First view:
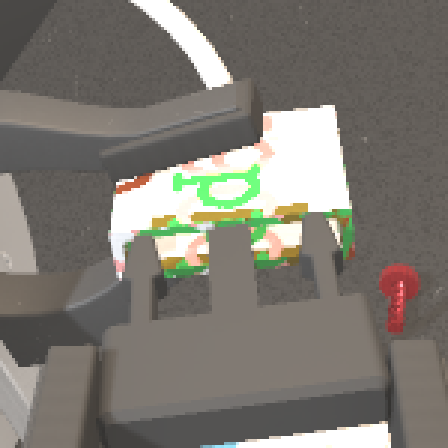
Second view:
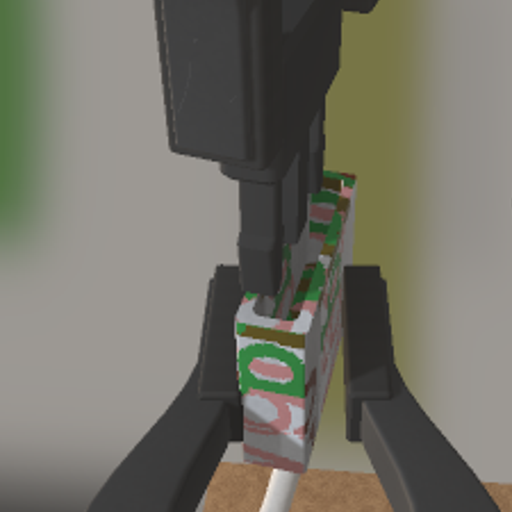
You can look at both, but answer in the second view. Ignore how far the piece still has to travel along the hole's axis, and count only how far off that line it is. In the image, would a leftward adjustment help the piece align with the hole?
No

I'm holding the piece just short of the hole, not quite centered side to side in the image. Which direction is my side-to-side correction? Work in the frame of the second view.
Rightward.

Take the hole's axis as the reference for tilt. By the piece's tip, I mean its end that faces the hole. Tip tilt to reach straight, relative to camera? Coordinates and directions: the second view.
3.0° away from the camera.

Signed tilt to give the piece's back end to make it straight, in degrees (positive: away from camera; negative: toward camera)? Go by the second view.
-3.0°

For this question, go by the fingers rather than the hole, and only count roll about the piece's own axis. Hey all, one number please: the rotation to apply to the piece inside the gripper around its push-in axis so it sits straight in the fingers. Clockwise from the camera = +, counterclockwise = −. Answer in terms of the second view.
5.3°
